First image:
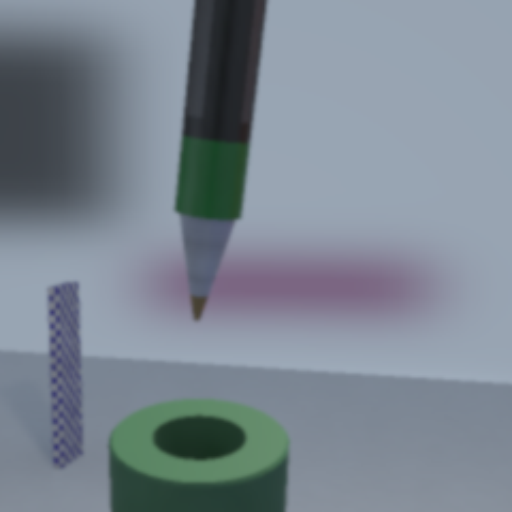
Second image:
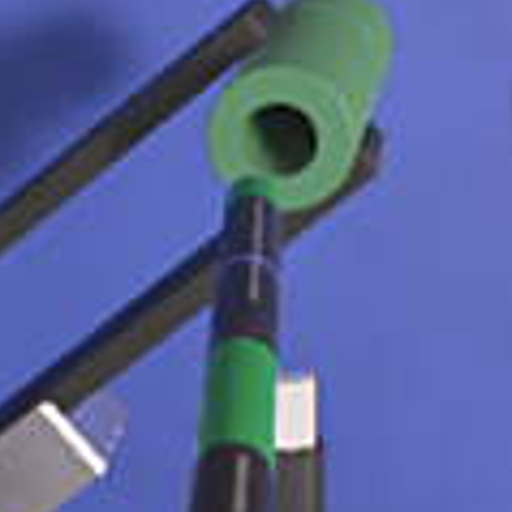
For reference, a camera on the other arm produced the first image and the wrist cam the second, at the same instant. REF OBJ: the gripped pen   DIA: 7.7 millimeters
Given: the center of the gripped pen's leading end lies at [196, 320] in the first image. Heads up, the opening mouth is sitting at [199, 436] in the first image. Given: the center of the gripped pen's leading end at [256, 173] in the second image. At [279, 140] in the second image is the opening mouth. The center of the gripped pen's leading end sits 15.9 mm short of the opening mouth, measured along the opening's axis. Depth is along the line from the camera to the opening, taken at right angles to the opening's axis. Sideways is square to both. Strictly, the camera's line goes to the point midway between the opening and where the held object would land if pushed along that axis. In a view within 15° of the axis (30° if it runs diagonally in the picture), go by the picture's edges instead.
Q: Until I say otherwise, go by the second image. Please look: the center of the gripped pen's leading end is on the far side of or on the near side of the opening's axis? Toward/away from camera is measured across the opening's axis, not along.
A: far side

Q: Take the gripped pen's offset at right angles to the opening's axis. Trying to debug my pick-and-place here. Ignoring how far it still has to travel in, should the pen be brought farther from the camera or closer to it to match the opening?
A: Closer

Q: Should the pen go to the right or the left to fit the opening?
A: It should go to the right.

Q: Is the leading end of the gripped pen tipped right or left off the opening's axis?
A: left

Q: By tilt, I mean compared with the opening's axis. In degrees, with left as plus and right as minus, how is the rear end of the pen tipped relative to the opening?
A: -7.0°
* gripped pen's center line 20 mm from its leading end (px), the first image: [215, 146]
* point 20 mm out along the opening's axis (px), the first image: [200, 284]
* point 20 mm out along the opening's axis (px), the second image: [258, 179]
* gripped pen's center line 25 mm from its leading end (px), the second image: [251, 233]
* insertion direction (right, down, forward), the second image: [0.15, -0.29, 0.95]
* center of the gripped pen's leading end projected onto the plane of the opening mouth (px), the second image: [272, 141]
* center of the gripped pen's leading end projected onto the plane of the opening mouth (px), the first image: [195, 440]

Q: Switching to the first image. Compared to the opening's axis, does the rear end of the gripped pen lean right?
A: yes

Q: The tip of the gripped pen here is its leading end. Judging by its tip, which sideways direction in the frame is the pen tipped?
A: Left
